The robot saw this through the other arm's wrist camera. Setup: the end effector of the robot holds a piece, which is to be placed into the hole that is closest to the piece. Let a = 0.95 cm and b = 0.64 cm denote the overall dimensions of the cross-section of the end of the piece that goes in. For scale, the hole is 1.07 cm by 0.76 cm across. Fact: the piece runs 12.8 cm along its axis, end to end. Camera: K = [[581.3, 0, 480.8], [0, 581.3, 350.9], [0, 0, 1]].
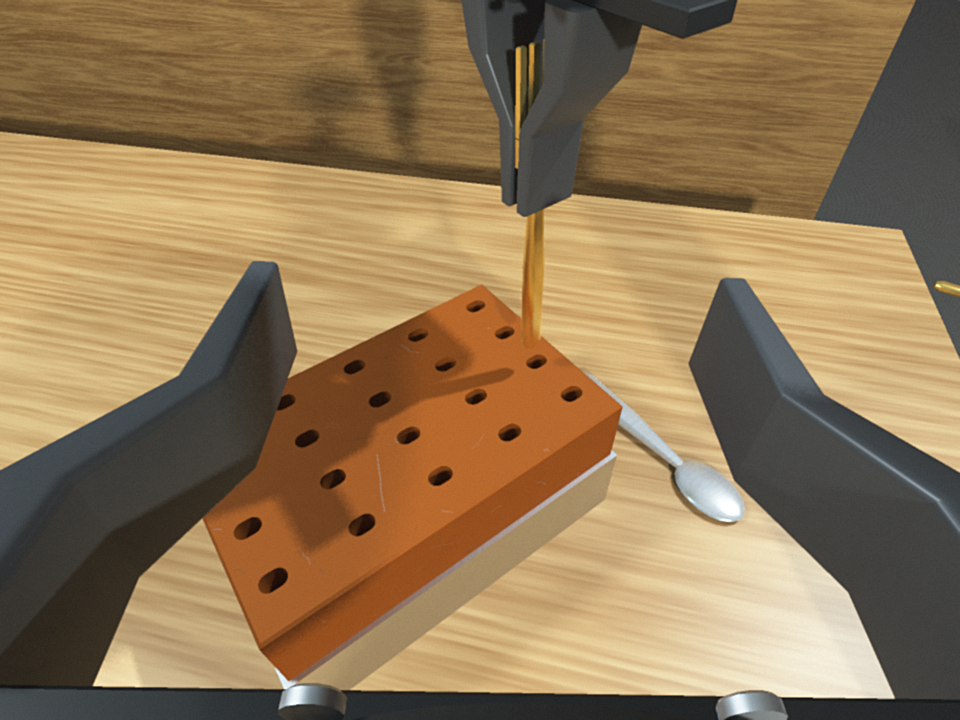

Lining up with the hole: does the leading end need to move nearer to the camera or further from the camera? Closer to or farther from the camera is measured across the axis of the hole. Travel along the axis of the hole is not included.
further
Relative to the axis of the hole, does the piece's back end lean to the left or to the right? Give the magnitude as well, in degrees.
left, 1°
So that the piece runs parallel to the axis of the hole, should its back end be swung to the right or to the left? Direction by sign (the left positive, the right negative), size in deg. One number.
-1
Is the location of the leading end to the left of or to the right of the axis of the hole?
left
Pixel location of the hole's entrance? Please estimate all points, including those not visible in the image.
(536, 361)
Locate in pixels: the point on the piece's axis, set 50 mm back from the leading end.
(533, 254)
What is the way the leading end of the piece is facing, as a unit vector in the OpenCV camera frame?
[0.03, 0.70, 0.71]
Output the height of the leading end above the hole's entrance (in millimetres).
15.4 mm
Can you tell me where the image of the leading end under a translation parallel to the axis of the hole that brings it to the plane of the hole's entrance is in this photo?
(529, 367)
